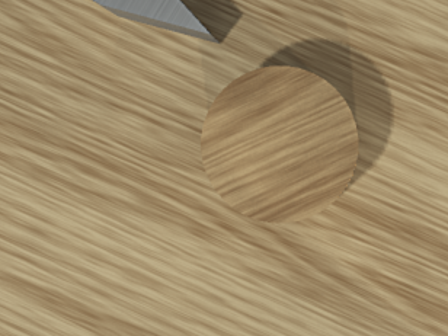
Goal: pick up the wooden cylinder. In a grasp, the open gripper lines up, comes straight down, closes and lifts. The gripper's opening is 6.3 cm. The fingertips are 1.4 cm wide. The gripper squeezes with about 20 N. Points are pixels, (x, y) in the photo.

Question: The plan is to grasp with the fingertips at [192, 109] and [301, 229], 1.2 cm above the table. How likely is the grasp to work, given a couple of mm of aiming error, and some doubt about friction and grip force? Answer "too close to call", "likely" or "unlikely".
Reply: too close to call
